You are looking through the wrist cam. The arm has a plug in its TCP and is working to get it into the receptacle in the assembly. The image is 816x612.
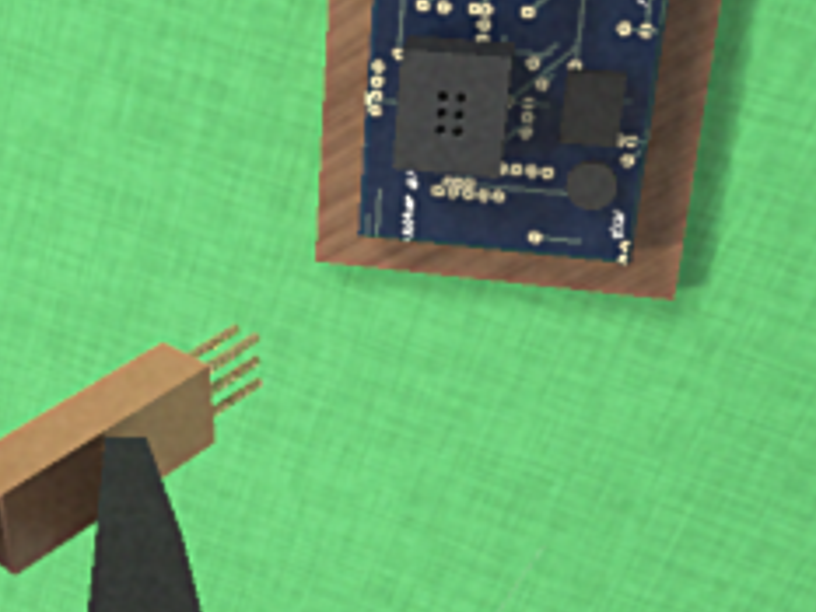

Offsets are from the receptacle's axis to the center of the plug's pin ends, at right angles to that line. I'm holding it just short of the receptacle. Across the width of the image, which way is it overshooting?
To the left.

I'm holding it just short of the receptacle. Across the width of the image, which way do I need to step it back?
To the right.

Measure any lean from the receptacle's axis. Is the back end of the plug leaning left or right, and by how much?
Left, 26°

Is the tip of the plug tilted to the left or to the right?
The tip is tilted to the right.

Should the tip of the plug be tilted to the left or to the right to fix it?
The tip should be tilted to the left.

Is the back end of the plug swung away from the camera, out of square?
Yes

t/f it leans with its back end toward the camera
false

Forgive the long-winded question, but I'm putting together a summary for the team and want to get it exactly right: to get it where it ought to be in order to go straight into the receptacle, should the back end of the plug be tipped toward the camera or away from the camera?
Toward
